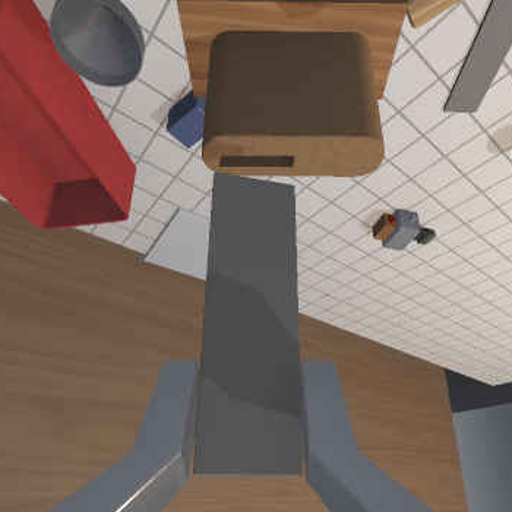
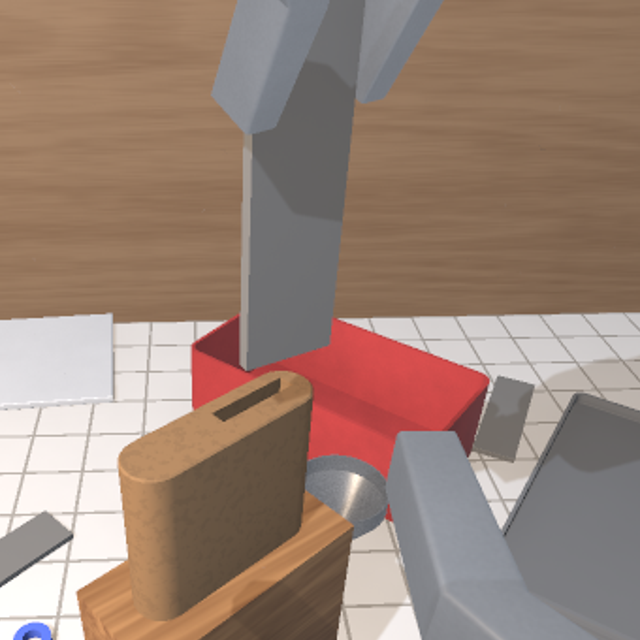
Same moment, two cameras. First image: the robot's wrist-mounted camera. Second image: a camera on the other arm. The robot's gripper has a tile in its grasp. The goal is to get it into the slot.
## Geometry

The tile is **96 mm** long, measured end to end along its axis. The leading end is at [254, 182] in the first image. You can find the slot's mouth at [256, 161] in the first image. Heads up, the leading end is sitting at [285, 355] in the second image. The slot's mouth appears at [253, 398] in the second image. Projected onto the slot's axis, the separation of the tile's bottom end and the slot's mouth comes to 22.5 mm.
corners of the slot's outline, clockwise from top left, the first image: [217, 155], [294, 156], [293, 167], [219, 166]
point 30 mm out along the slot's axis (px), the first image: [255, 223]
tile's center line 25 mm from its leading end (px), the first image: [253, 242]
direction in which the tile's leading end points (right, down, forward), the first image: [0.00, -0.93, 0.38]
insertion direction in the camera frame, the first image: [0.00, -0.93, 0.38]
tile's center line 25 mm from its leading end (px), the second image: [290, 275]
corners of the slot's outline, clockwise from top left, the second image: [211, 413], [280, 377], [292, 384], [223, 422]
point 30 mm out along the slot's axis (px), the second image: [255, 315]
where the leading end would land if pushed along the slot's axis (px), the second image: [281, 417]
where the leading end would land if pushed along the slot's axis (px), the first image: [255, 134]
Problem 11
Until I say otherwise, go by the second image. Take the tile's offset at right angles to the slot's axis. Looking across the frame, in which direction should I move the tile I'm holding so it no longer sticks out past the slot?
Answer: To the left.
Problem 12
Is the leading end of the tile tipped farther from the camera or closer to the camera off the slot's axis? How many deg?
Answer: 0°
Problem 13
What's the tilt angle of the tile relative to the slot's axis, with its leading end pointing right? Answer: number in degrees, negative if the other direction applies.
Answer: 0
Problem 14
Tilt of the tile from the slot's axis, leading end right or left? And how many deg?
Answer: 0°
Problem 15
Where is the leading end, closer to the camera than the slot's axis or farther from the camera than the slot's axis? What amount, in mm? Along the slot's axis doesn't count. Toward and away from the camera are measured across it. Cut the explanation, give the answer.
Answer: 8.8 mm closer
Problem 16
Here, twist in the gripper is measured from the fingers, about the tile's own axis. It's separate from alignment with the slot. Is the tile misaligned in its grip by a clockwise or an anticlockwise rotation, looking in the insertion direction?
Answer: Clockwise
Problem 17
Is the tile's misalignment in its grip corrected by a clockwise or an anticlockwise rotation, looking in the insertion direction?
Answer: Anticlockwise
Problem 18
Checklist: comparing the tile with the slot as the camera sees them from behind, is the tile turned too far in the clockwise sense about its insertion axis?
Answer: Yes
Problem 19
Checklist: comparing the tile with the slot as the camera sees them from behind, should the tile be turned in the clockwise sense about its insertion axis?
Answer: No
